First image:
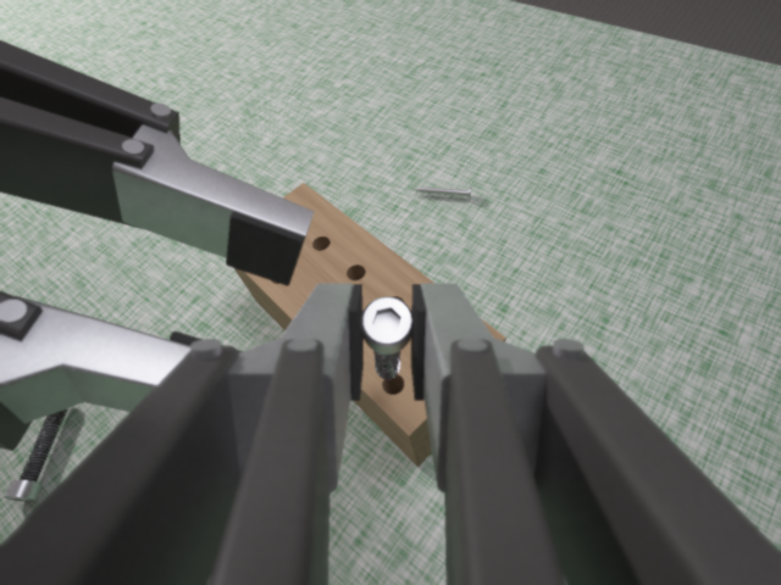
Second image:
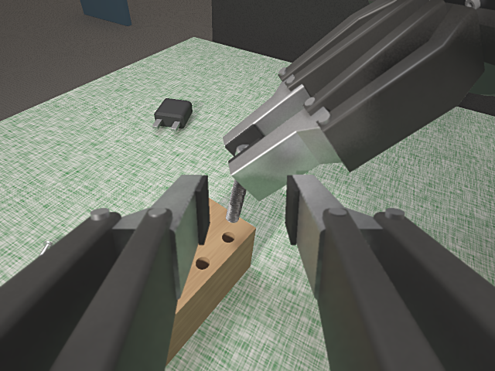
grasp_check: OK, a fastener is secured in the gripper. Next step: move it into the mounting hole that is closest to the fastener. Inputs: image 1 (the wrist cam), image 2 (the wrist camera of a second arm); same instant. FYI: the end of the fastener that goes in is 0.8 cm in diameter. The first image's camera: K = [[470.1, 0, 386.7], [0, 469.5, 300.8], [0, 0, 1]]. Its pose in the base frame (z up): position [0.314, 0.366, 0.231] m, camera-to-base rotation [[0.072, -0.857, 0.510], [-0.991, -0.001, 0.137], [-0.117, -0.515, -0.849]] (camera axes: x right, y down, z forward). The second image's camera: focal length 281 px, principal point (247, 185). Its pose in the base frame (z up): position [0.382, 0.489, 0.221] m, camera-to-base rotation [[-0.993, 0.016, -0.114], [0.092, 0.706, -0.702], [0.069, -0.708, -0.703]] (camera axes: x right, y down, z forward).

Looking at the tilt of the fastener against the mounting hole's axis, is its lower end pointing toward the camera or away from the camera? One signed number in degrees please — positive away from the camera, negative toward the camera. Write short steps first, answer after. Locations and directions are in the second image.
If it were straight, the fastener would be seen about 38° from end-on
It's seen about 47° from end-on
Its upper end leans 47 - 38 = 9° away from the camera, so its lower end points toward the camera
Answer: -9
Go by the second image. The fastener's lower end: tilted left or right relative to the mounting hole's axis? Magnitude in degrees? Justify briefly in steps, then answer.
Lower end at (232, 218)
20 mm back along its center line: (238, 192)
If it were straight, that would be at (233, 195)
The difference has a component of 5.3 px right
At about 1.85 px/mm, that's 5.3 / 1.85 = 2.9 mm
Its upper end leans asin(2.9 / 20) = 8° that way, so its lower end points left
Answer: Left, 8°
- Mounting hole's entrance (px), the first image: (393, 384)
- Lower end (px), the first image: (387, 368)
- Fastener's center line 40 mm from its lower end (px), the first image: (387, 329)
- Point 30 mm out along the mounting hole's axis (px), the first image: (383, 348)
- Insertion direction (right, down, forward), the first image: [0.12, 0.52, 0.85]
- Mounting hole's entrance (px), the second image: (228, 237)
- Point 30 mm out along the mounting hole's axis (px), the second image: (229, 206)
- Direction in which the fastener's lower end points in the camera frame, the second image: [-0.21, 0.79, 0.58]
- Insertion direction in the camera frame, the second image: [-0.07, 0.71, 0.70]
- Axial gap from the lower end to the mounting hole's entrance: 18.7 mm
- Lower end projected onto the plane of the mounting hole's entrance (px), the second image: (231, 237)
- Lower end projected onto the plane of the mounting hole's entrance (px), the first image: (393, 388)
